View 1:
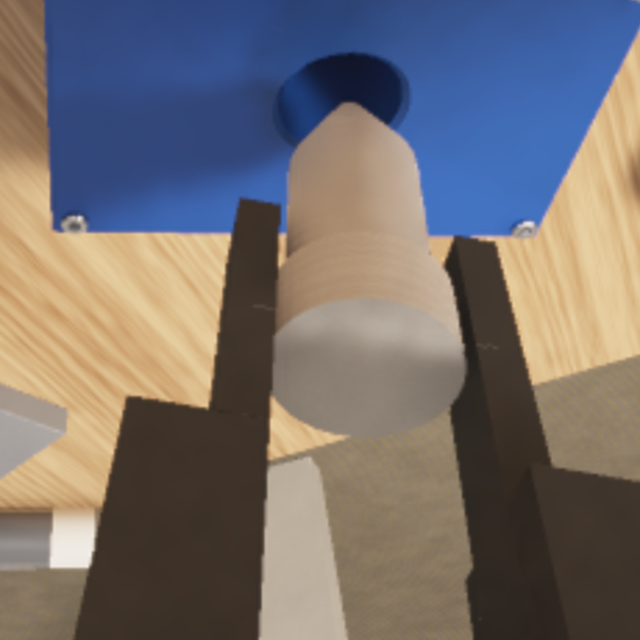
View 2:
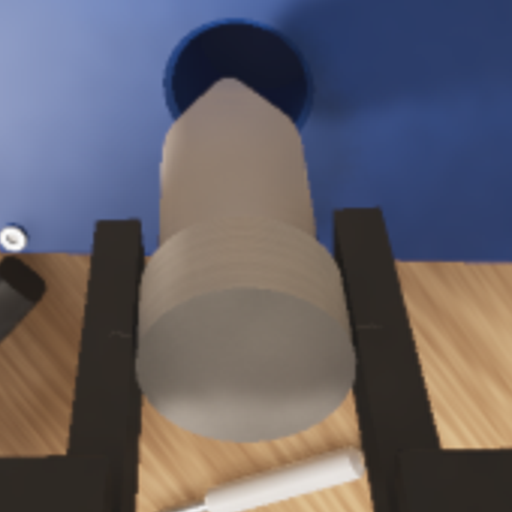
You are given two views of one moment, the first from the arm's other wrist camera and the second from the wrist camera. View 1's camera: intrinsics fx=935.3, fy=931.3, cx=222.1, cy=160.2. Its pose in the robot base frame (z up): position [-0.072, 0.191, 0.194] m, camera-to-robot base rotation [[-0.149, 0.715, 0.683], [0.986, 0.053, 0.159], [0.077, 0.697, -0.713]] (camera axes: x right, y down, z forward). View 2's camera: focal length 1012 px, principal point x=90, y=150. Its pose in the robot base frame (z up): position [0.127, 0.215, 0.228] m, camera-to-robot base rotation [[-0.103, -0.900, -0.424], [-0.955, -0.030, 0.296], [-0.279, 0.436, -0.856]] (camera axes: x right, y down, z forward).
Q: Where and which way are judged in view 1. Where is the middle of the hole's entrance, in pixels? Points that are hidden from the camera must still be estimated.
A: x=341, y=107
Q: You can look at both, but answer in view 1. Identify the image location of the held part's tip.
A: x=349, y=114
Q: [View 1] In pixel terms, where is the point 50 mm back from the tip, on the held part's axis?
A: x=357, y=270
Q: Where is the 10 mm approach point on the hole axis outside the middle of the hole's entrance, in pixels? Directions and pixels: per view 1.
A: x=350, y=139
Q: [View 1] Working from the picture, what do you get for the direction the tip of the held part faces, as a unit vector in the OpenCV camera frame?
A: [0.08, -0.56, 0.82]
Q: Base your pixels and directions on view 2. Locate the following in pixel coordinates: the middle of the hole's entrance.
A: x=237, y=90
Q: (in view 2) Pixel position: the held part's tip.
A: x=228, y=91
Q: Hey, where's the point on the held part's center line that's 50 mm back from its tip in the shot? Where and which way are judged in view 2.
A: x=238, y=260
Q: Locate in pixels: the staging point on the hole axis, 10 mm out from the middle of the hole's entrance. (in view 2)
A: x=228, y=110
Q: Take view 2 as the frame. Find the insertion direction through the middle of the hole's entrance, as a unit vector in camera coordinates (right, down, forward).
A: [0.28, -0.44, 0.86]
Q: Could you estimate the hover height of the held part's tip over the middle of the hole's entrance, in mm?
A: 1.8 mm
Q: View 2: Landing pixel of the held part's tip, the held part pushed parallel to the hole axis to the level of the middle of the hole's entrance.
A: x=229, y=88
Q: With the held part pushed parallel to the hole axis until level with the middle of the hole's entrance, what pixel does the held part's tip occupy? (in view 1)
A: x=347, y=109
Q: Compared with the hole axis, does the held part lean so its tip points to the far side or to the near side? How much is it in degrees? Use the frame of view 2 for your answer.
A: near side, 3.9 degrees
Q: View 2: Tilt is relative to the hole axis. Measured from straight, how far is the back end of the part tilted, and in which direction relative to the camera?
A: 3.9°, away from the camera
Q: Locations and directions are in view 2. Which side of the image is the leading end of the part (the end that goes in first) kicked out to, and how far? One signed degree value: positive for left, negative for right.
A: 13.0°
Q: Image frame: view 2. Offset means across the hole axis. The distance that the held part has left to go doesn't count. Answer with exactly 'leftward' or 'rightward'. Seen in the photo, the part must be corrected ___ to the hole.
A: rightward
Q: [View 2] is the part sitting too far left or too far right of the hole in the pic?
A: too far left
